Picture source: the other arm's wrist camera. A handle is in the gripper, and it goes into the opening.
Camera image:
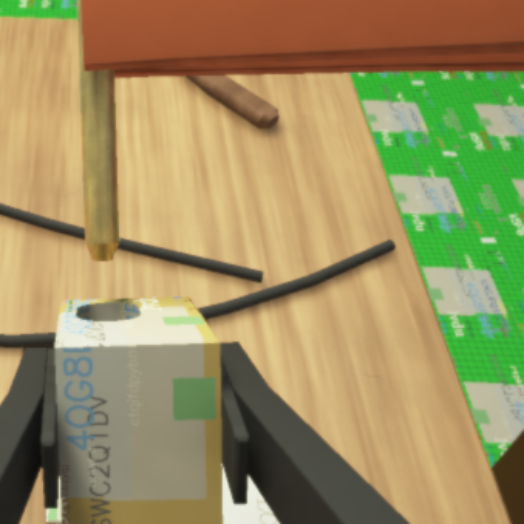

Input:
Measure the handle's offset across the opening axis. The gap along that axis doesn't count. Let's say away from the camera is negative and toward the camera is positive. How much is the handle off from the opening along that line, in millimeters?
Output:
-10 mm

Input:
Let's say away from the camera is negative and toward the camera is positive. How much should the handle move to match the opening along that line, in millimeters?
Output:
+10 mm

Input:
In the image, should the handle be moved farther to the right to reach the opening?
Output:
Yes

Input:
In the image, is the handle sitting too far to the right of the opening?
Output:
No

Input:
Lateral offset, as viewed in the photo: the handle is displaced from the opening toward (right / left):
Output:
Left
